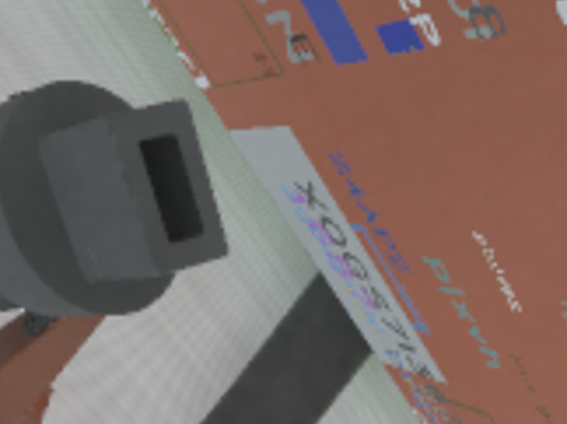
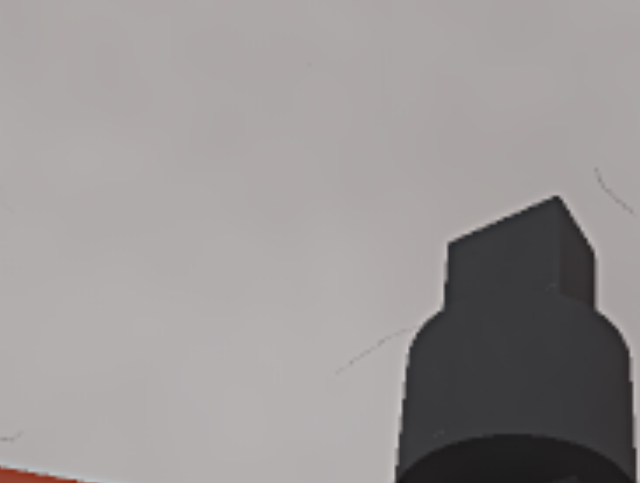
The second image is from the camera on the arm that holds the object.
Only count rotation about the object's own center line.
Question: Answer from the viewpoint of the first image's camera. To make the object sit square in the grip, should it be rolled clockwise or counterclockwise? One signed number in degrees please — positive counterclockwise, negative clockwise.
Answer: +30
